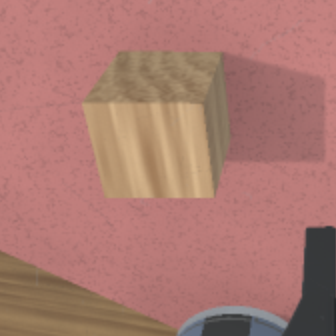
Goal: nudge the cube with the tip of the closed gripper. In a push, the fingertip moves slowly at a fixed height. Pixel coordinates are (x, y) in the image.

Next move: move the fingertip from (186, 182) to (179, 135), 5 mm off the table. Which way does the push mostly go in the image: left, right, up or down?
up

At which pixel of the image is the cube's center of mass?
(165, 122)

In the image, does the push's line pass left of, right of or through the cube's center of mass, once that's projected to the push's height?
Through it

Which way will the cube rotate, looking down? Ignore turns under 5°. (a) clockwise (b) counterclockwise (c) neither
c
